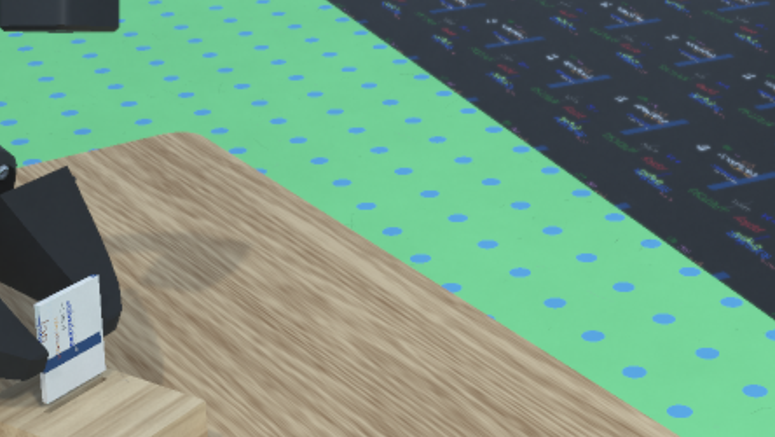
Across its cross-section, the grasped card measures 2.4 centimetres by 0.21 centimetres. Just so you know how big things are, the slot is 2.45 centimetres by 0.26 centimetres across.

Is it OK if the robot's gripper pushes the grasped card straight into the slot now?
Yes. It's lined up and straight, so push it straight in.
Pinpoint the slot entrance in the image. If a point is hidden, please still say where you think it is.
(75, 394)
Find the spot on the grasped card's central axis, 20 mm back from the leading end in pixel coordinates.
(69, 326)
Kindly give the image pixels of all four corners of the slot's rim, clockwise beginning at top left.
(42, 411), (101, 376), (107, 378), (48, 413)
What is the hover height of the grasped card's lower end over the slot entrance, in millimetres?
2.9 mm
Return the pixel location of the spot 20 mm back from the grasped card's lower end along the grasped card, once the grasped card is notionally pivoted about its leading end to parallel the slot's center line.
(69, 326)
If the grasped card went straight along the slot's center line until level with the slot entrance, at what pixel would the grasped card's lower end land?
(75, 394)
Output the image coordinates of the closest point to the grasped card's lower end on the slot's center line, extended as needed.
(75, 386)
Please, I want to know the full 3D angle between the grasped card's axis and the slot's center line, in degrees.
0°
